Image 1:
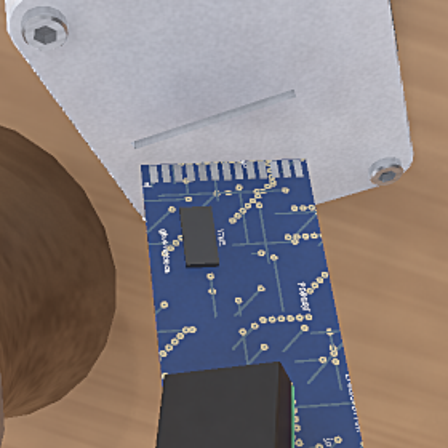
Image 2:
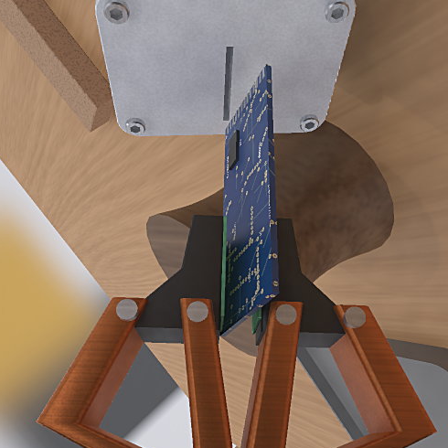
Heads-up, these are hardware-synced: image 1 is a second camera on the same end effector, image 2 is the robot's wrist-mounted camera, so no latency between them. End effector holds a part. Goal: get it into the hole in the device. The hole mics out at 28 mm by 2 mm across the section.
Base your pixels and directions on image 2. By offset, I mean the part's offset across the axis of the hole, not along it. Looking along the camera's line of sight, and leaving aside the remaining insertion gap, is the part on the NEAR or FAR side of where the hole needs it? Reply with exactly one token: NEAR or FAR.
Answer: FAR
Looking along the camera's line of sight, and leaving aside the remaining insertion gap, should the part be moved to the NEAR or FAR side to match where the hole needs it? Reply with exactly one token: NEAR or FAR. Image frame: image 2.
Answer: NEAR
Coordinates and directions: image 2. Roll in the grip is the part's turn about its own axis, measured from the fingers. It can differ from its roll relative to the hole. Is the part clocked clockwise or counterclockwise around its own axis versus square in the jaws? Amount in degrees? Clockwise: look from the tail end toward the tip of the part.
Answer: Clockwise, 22°
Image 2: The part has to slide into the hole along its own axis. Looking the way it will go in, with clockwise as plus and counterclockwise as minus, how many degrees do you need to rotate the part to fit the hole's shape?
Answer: -22°
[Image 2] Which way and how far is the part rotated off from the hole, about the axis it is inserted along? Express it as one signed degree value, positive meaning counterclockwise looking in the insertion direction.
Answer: -22°
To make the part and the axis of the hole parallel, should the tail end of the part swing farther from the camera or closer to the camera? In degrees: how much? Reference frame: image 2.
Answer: Farther, 1°
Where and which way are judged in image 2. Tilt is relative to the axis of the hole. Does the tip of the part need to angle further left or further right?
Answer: Further left
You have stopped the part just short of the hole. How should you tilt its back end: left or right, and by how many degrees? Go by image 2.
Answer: Right, 5°
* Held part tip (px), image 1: [223, 164]
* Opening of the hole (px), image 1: [212, 120]
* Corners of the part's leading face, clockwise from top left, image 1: [140, 164], [305, 157], [304, 164], [140, 170]
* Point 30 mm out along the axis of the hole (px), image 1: [240, 281]
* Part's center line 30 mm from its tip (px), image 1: [246, 317]
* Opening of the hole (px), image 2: [227, 86]
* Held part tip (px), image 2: [246, 99]
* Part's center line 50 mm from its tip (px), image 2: [246, 244]
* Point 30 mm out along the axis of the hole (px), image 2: [235, 164]
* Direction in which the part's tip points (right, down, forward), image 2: [0.01, -0.86, 0.51]
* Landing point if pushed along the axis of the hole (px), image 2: [245, 87]
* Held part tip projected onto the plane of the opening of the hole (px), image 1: [219, 139]
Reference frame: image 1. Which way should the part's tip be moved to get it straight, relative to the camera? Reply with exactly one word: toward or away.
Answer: toward
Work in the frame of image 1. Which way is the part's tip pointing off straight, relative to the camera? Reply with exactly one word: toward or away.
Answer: away
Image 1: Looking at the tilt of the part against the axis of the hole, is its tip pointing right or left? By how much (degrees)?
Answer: Right, 1°
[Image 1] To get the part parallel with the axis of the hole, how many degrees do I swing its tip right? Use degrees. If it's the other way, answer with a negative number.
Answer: -1
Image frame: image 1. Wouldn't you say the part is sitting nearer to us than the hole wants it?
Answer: No
